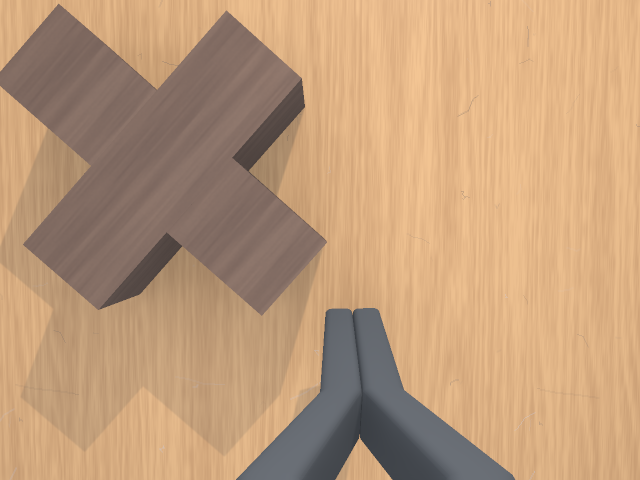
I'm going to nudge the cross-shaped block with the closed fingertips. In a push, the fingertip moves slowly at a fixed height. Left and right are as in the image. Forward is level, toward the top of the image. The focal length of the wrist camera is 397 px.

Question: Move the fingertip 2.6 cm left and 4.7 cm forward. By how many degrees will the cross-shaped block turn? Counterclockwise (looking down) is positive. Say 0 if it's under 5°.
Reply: 19
